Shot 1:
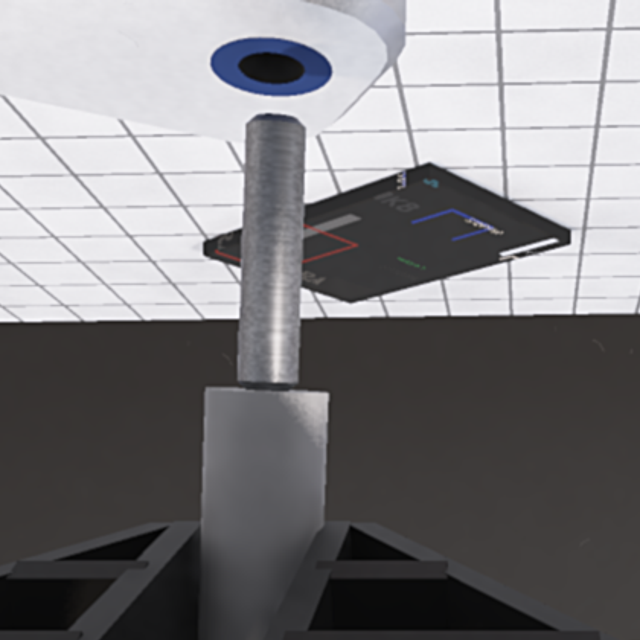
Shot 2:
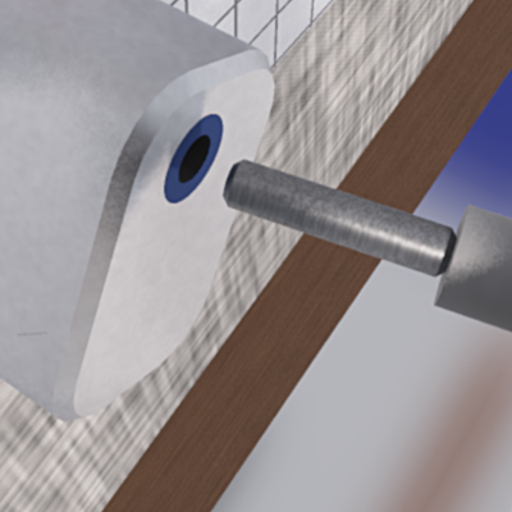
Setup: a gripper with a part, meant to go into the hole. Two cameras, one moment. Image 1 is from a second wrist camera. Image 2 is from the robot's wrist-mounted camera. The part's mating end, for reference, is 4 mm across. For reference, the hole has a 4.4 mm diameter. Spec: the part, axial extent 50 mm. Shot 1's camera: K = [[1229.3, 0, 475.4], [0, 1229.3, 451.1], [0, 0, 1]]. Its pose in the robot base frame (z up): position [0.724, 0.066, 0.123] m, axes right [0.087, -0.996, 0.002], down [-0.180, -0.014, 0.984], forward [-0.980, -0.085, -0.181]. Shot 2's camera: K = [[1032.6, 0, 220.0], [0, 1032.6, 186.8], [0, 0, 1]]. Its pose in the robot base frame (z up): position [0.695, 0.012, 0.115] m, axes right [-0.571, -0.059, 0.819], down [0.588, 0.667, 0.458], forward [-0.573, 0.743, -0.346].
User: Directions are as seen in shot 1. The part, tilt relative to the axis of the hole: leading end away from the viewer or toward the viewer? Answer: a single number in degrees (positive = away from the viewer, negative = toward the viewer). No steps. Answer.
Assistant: -14
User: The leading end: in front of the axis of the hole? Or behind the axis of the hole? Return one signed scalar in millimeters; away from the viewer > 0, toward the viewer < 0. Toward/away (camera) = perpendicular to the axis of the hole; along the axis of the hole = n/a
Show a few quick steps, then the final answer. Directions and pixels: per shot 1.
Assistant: Shot 1: leading end at [276, 117], hole at [271, 67]
Shot 2: leading end at [229, 180], hole at [194, 158]
Let g be the gap along the axis, d the offset away from shot 1's camera, and s the offset to the right in shot 1
s ≈ 0.4 mm
In shot 1 it looks 3.1 mm out along the axis: 0.89 g + 0.46 d = 3.1
In shot 2 it looks 0.2 mm across the axis (down is positive): -0.73 d - 0.69 s = 0.2
Solving: g = 3.8 mm, d = -0.7 mm
Answer: -0.7
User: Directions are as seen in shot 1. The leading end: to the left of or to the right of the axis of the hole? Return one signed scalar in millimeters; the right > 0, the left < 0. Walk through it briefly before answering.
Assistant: Leading end at [276, 117], hole at [271, 67]
Gap along the axis ≈ 3.8 mm
Pushed straight in, it lands at [278, 64]
Its miss has a component of 6.2 px to the right
Scale that way ≈ 15.23 px/mm
Offset = 6.2 / 15.23 = 0.4 mm
Answer: 0.4
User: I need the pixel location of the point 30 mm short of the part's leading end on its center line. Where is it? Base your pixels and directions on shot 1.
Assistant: [261, 568]
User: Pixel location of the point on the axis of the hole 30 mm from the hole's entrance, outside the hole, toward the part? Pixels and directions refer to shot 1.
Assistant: [258, 512]
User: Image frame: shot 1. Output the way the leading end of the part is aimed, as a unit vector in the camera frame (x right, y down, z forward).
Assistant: [0.04, -1.00, -0.07]
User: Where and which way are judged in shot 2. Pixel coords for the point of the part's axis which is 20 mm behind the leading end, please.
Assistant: [476, 263]
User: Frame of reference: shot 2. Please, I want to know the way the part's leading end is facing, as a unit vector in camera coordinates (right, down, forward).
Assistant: [-0.93, -0.31, 0.17]
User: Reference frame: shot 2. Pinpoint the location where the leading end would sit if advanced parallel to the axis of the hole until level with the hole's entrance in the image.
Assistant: [190, 159]
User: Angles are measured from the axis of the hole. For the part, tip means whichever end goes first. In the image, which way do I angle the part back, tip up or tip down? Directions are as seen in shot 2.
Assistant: Tip up
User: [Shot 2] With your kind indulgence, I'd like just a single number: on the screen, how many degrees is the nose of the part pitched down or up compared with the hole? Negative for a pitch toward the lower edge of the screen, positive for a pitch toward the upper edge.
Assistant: -10°
